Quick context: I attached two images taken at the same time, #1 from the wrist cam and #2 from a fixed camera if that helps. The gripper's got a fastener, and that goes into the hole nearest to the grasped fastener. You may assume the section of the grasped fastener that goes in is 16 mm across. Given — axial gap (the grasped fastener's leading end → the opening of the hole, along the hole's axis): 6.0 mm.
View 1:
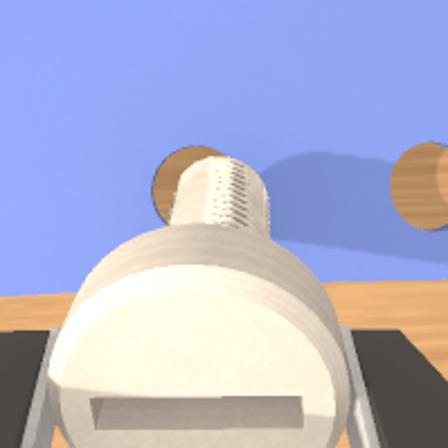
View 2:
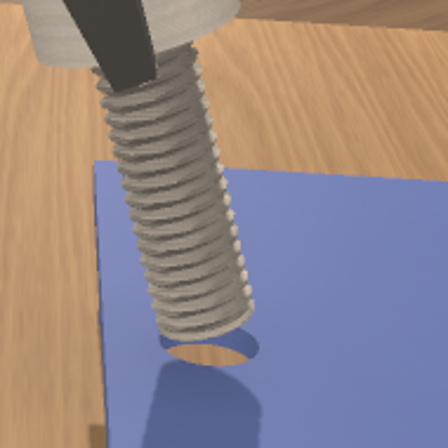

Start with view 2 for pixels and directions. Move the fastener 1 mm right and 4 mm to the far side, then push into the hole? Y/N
No. Tilt the fastener's rear end 18° right, pivoting on its leading end. Then make that move, and guide it straight in.

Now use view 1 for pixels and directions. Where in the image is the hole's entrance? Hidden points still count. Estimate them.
(197, 191)

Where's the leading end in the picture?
(221, 199)

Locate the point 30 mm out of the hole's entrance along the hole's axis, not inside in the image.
(188, 198)

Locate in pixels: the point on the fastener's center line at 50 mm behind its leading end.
(201, 366)

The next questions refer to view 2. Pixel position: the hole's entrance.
(208, 342)

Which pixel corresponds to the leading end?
(206, 319)

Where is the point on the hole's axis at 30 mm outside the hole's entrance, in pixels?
(230, 166)

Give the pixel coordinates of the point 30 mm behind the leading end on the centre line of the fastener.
(163, 140)

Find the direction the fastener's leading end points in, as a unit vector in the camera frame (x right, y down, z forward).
[0.25, 0.85, 0.46]

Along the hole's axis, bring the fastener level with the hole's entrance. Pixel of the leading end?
(202, 354)

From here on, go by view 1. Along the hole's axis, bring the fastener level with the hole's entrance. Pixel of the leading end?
(221, 198)

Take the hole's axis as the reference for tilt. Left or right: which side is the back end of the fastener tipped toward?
Left

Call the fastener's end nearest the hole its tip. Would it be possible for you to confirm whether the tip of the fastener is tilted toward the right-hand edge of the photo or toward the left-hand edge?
It is tilted toward the right-hand edge.
